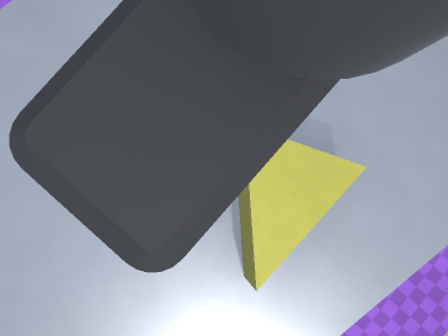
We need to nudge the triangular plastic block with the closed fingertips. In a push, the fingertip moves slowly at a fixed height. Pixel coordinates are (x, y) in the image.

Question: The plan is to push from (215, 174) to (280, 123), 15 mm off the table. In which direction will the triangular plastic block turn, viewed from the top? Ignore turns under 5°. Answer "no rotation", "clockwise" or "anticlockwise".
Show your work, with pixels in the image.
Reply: In the image, it goes mostly right.
The center of mass is at (280, 193).
The push's line passes above the center of mass.
Pushing right, above the center of mass, turns it clockwise.
Answer: clockwise
